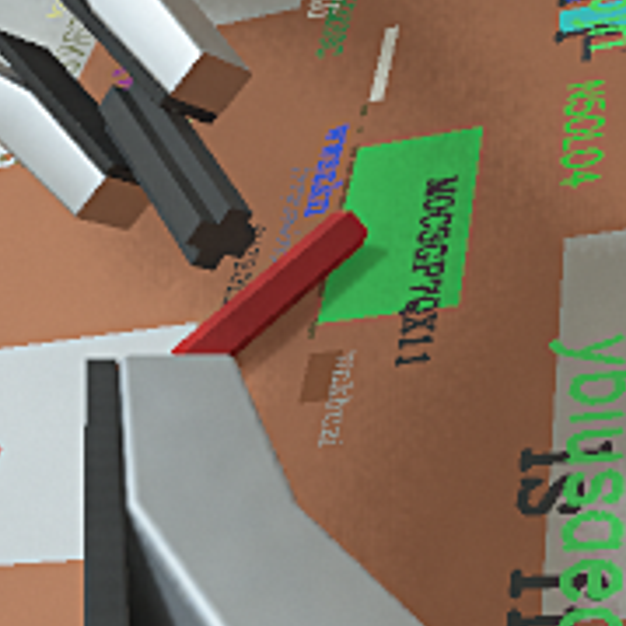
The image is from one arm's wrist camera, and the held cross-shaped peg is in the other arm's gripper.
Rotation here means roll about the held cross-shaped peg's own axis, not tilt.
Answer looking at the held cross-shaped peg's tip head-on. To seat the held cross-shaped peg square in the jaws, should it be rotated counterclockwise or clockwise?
Clockwise
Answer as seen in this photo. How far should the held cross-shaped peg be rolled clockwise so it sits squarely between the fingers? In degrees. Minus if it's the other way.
9
